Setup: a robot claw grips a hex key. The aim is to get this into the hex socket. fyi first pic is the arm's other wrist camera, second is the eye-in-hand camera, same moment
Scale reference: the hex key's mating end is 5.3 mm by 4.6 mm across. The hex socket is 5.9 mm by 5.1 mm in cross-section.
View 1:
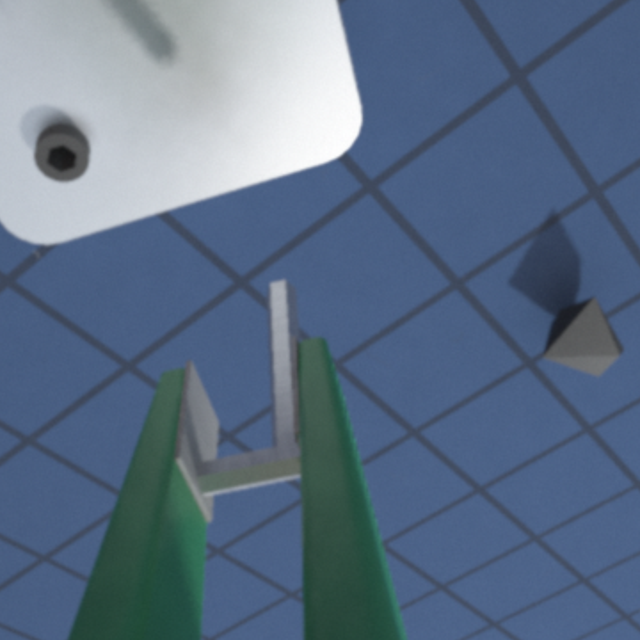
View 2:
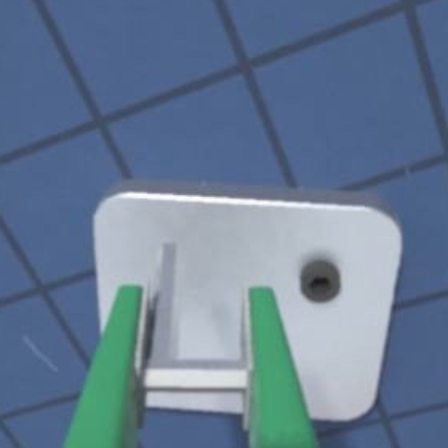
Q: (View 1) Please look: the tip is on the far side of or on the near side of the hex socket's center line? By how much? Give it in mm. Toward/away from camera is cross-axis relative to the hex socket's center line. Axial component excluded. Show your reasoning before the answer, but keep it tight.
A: View 1: tip at (281, 290), hex socket at (61, 158)
View 2: tip at (170, 252), hex socket at (320, 286)
Let g be the gap along the axis, d the offset away from view 1's camera, and s the offset to the right in view 1
s ≈ 38.6 mm
In view 1 it looks 15.7 mm out along the axis: 0.5 g + 0.84 d - 0.2 s = 15.7
In view 2 it looks -8.4 mm out along the axis: 0.54 g - 0.75 d - 0.37 s = -8.4
Solving: g = 27.2 mm, d = 11.7 mm
Answer: 11.7 mm to the far side
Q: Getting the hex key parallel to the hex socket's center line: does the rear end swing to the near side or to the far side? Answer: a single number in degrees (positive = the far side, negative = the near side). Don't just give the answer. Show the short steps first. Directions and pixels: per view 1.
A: If it were straight, the hex key would be seen about 39° from end-on
It's seen about 40° from end-on
Its rear end leans 40 - 39 = 1° to the far side, so its tip points to the near side
Answer: -1
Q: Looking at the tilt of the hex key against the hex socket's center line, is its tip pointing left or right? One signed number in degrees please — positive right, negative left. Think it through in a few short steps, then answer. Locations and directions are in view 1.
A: Tip at (281, 290)
30 mm back along its center line: (288, 415)
If it were straight, that would be at (305, 411)
The difference has a component of 16.4 px left
At about 6.52 px/mm, that's 16.4 / 6.52 = 2.5 mm
Its rear end leans asin(2.5 / 30) = 5° that way, so its tip points right
Answer: 5
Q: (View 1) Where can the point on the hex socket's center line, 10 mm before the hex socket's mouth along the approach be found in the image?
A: (57, 186)
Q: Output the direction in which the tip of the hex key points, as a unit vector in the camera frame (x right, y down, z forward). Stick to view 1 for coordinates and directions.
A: [-0.03, -0.68, 0.73]
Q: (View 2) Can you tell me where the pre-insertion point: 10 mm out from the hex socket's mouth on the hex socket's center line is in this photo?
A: (321, 309)
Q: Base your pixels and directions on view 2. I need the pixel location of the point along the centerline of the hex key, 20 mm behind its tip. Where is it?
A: (165, 308)
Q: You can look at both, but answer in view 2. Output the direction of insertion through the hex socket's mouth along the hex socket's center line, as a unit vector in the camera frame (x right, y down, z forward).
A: [0.08, -0.53, 0.84]
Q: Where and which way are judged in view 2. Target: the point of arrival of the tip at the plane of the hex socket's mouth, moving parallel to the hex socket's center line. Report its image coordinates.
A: (186, 193)
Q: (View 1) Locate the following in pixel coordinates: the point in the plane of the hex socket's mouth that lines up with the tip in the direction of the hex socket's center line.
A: (264, 207)
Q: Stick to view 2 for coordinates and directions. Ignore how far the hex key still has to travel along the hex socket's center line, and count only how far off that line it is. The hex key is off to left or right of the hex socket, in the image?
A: Left
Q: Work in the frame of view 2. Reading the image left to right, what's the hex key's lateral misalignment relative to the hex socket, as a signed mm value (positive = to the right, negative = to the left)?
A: -33.6 mm
